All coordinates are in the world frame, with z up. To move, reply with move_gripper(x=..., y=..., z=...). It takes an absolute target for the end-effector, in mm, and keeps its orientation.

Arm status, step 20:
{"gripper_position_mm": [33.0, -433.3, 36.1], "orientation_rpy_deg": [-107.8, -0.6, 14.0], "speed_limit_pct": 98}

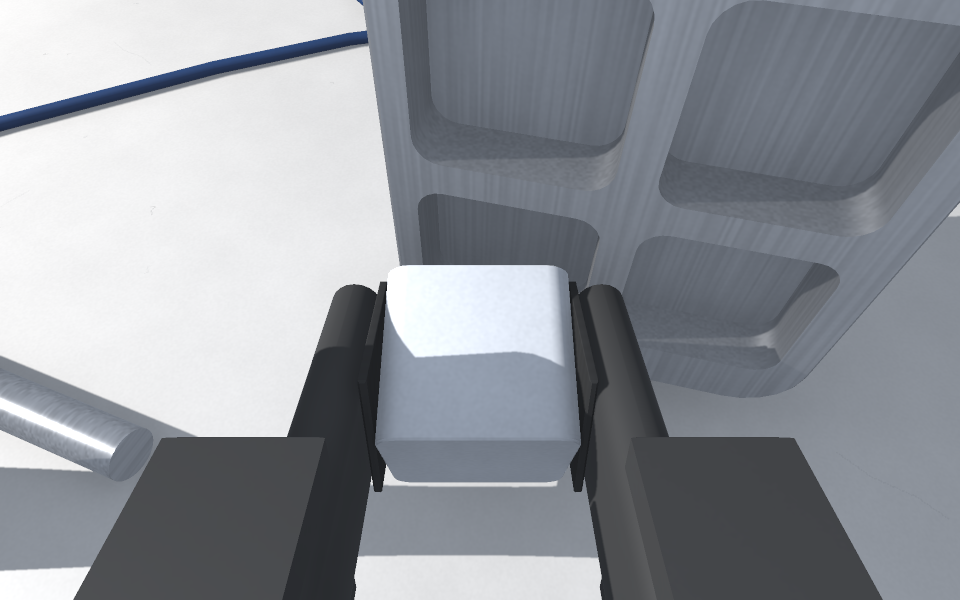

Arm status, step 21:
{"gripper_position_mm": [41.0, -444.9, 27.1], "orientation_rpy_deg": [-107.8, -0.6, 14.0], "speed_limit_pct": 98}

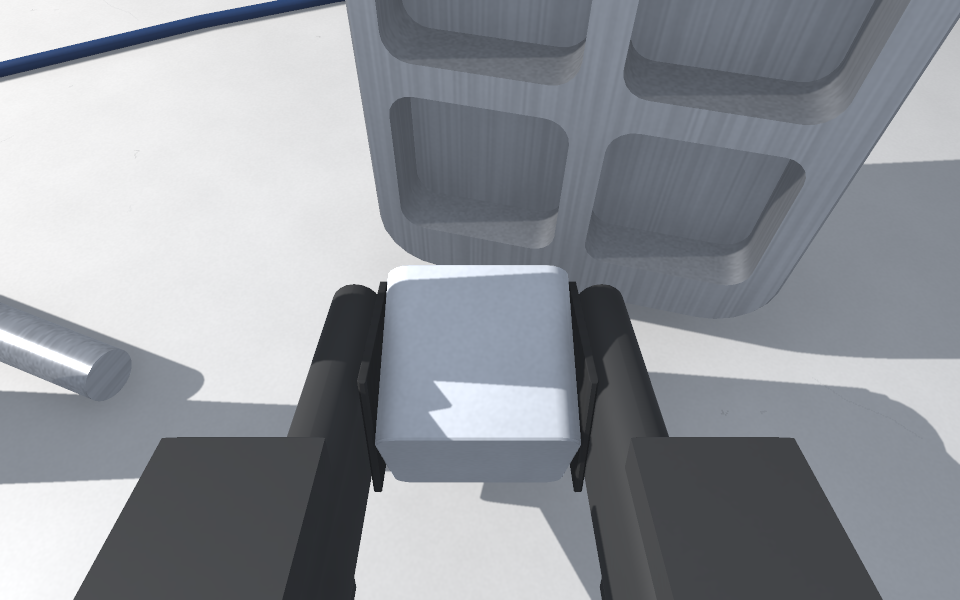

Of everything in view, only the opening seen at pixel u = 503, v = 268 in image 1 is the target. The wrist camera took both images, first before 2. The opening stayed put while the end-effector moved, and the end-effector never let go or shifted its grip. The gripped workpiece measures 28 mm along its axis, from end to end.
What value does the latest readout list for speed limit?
98%
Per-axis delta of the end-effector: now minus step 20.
[8.0, -11.6, -9.0]
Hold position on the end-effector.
move_gripper(x=41.0, y=-444.9, z=27.1)
